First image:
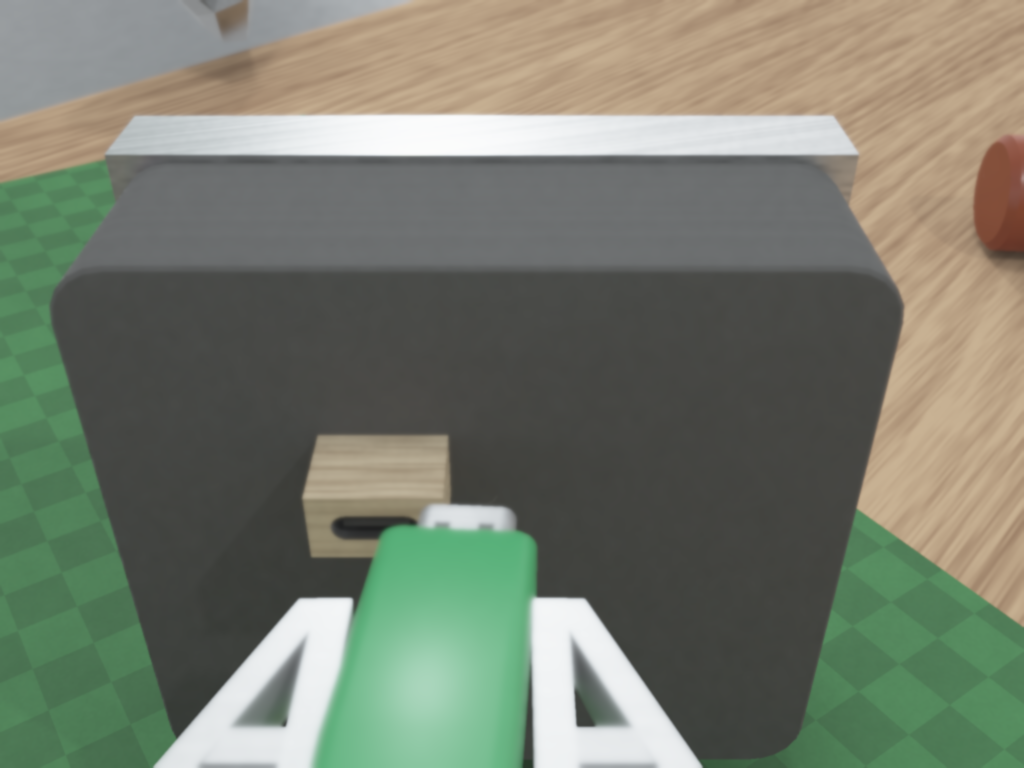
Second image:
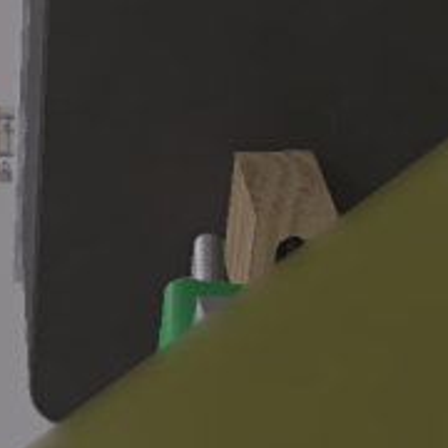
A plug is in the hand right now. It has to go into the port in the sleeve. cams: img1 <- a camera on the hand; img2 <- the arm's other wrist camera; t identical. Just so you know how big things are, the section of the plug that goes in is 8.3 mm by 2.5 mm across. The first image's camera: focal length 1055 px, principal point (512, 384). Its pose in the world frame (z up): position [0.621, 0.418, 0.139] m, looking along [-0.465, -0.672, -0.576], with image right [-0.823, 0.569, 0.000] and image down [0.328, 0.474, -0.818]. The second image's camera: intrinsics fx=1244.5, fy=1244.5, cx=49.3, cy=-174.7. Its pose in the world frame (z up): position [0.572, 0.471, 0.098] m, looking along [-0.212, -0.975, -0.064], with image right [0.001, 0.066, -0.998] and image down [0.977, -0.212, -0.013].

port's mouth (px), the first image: (375, 528)
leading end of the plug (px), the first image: (468, 516)
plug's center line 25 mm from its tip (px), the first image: (427, 726)
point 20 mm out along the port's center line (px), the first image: (350, 691)
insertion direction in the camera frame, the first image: [0.00, -0.58, 0.82]
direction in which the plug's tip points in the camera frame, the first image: [0.07, -0.43, 0.90]
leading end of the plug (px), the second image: (206, 268)
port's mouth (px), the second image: (289, 273)
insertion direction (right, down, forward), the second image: [-0.05, -0.38, 0.92]
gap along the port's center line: 10.0 mm
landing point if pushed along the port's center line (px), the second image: (188, 191)
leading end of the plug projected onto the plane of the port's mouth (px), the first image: (472, 444)

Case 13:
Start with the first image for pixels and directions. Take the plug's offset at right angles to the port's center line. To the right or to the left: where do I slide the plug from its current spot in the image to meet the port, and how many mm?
To the left, 8.4 mm

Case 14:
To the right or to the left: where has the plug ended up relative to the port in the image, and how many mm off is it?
To the right, 8.4 mm

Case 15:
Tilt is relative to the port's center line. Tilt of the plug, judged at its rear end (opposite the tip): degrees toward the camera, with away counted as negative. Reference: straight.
9°

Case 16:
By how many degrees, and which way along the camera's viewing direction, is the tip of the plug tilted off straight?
9° away from the camera

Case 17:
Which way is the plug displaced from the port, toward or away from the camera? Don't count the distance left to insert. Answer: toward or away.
toward

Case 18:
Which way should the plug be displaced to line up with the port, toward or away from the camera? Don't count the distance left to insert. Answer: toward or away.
away

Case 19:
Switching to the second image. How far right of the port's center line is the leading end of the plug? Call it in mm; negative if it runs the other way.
-7.1

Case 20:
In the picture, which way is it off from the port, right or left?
left
